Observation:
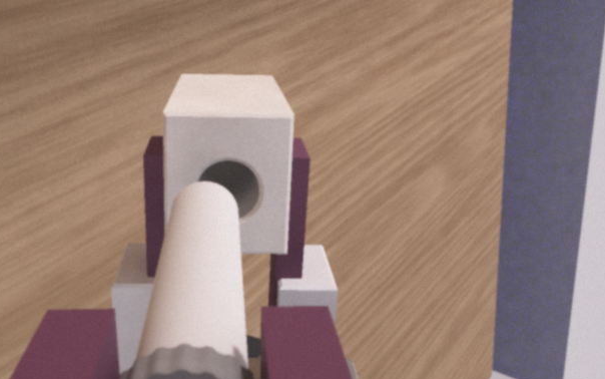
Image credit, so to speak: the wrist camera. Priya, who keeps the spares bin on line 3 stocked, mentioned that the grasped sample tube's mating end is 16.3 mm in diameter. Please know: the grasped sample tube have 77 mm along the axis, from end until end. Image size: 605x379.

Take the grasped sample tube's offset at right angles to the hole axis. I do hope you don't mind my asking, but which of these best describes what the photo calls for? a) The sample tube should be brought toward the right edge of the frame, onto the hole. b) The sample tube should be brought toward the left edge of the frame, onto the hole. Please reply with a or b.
a
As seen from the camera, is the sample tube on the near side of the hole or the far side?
far
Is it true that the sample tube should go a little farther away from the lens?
No
